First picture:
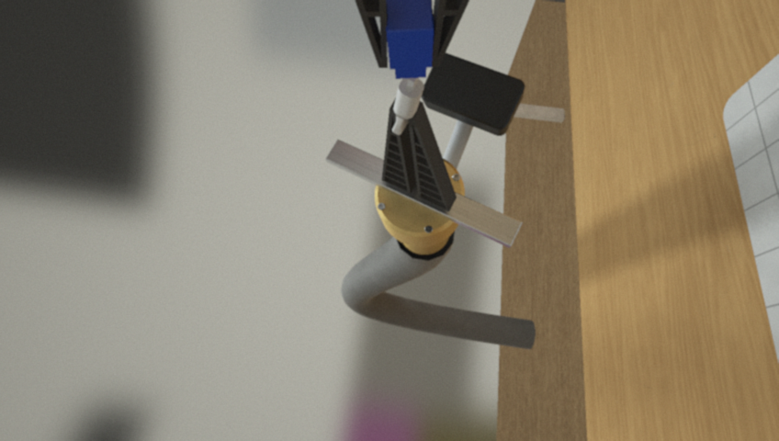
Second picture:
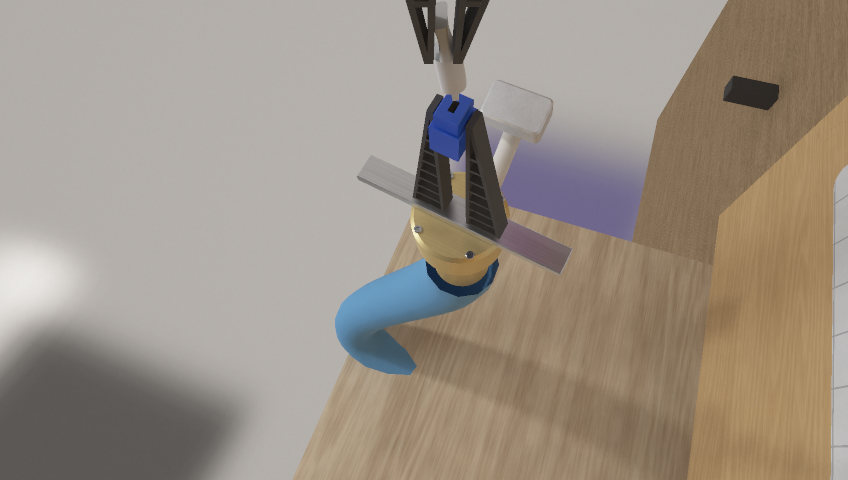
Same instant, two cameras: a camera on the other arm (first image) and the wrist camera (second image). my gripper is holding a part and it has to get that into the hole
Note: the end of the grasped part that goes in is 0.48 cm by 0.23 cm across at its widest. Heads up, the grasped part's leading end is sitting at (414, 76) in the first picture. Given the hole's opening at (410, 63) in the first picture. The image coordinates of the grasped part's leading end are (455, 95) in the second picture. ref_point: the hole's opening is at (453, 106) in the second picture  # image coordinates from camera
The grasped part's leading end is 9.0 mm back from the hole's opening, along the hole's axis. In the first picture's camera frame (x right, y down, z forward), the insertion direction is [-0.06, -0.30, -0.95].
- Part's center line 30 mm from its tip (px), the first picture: (402, 120)
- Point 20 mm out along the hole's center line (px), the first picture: (410, 97)
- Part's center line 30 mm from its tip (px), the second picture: (441, 24)
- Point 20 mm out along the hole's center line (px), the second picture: (454, 70)
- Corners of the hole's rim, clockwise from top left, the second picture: (453, 100), (460, 102), (453, 113), (447, 110)
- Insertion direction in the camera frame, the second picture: [0.05, 0.31, 0.95]
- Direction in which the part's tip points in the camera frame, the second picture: [0.20, 0.39, 0.90]
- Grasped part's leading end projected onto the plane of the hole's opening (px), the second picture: (455, 110)
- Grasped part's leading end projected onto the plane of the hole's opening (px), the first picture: (414, 59)
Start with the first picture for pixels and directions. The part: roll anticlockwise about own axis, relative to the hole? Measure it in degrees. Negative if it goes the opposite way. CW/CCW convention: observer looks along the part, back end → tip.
30
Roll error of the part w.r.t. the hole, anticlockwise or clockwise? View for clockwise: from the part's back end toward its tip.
Anticlockwise
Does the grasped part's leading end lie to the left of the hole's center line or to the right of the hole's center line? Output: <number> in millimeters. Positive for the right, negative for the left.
1.3
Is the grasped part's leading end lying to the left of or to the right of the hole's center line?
Right
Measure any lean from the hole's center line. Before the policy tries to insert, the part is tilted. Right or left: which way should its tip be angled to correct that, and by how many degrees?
Left, 10 degrees
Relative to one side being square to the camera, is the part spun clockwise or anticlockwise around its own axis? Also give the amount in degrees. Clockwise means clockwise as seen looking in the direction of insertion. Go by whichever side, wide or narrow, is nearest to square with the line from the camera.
Anticlockwise, 15 deg
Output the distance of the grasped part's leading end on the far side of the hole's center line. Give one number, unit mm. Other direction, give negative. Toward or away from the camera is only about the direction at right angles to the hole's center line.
1.2
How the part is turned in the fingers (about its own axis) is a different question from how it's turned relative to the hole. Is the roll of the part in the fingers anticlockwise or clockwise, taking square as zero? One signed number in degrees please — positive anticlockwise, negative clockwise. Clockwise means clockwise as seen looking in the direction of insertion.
-1
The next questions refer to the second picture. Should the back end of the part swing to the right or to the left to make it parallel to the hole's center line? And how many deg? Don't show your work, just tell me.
Right, 9 deg
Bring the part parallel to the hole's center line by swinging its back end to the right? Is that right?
Yes
